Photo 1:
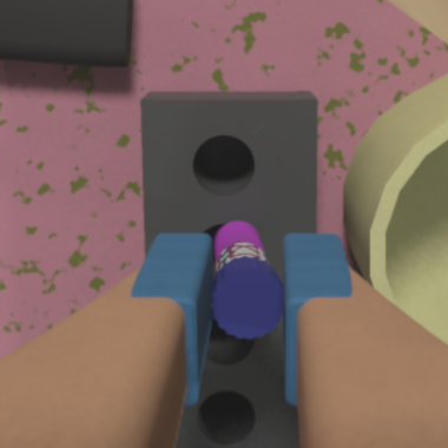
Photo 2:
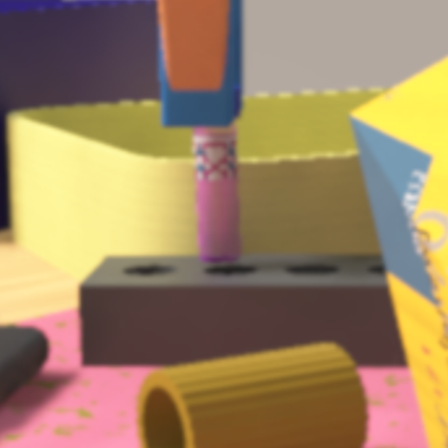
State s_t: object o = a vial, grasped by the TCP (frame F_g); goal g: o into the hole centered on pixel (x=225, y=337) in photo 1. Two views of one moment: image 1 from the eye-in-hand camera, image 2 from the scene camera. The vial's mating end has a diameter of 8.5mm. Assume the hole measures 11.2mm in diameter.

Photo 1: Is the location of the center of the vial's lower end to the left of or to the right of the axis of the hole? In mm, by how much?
2.0 mm right
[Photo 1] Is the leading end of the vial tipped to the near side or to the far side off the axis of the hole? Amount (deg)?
1.1° to the far side
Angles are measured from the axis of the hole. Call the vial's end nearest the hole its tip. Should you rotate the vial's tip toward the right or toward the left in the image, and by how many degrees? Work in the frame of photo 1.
Toward the right, 2.5°
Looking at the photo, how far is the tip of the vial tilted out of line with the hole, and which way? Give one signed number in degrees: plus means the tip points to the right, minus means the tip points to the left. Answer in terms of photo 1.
-2.5°
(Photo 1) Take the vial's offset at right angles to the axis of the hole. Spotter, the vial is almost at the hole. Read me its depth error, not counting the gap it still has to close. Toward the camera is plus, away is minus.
+18.9 mm
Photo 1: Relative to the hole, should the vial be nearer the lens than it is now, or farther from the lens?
Farther
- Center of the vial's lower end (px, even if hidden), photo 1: (237,242)
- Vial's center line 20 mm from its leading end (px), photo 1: (243,274)
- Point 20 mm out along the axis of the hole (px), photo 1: (224,383)
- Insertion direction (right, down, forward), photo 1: [-0.04, -0.19, 0.98]
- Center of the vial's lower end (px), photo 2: (220,259)
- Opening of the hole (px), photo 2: (312,269)
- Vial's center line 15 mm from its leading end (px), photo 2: (217,186)
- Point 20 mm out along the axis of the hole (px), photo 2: (311,170)
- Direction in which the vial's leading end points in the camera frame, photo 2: [0.04, 0.99, 0.12]
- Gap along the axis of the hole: 1.6 mm
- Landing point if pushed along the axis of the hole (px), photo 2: (220,267)
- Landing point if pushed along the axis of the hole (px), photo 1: (237,240)
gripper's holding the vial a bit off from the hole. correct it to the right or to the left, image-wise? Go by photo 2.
to the right
